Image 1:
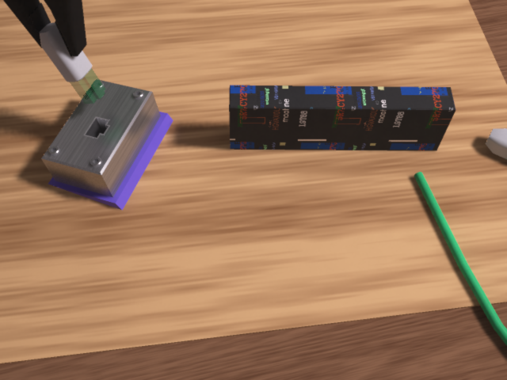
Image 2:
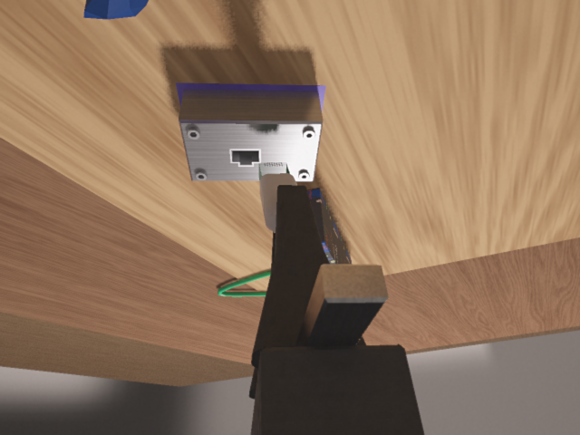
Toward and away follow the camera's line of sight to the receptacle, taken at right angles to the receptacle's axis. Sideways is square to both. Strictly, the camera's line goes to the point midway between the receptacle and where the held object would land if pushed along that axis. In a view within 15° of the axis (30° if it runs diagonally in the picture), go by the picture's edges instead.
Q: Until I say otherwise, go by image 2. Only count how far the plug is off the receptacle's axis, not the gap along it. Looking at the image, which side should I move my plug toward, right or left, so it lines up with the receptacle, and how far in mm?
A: Left, 12 mm
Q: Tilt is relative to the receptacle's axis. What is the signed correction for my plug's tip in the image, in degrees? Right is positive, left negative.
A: 5°
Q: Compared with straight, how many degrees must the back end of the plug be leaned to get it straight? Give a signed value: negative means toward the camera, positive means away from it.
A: +20°
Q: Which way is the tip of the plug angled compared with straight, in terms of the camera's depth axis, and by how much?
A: Away from the camera, 20°
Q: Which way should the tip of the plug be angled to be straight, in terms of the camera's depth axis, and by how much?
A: Toward the camera, 20°
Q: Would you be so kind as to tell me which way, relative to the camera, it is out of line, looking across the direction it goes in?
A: Toward the camera
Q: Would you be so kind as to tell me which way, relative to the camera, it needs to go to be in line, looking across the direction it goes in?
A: Away from the camera
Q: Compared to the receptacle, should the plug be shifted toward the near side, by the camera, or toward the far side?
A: Toward the far side, 3 mm.
